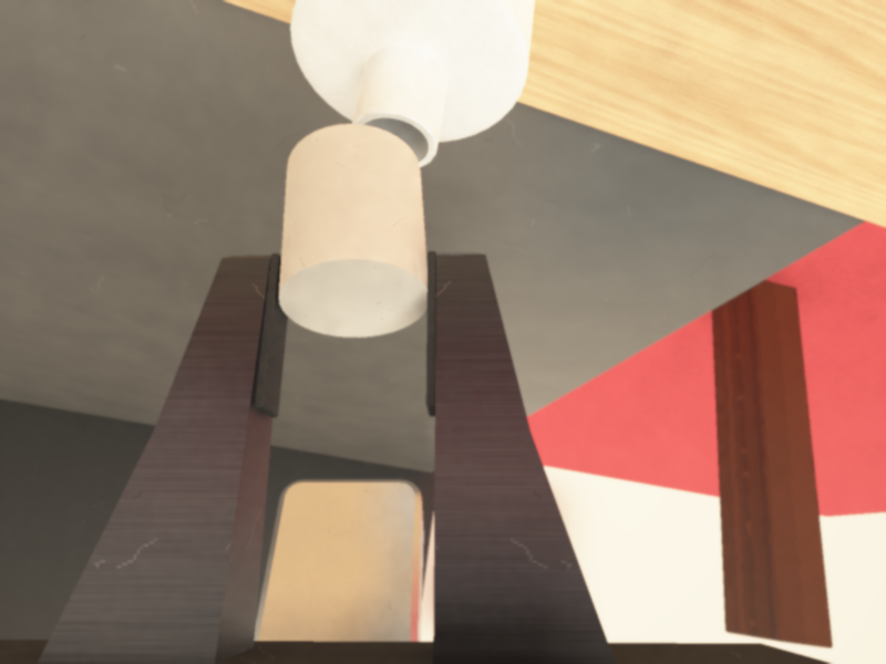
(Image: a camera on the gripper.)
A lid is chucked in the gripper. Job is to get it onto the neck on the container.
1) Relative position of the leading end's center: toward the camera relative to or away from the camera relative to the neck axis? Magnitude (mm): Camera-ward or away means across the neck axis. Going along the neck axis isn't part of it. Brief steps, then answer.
Leading end at (354, 173), neck at (393, 143)
Gap along the axis ≈ 8.6 mm
Pushed straight on, it lands at (365, 123)
Its miss has a component of 12.0 px toward the camera
Scale that way ≈ 4.51 px/mm
Offset = 12.0 / 4.51 = 2.7 mm
Answer: 2.7 mm toward

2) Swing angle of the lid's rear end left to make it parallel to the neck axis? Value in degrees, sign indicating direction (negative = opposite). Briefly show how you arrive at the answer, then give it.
Leading end at (354, 173)
20 mm back along its center line: (355, 297)
If it were straight, that would be at (325, 304)
The difference has a component of 28.2 px right
At about 8.26 px/mm, that's 28.2 / 8.26 = 3.4 mm
Its rear end leans asin(3.4 / 20) = 10° that way, so its leading end points left
Answer: 10

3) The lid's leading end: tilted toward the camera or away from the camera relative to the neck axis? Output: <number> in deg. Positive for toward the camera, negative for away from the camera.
-9

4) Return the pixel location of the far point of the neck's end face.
(387, 168)

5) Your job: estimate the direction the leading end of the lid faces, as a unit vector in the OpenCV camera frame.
[-0.07, -0.88, 0.47]

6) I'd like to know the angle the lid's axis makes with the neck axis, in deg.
13
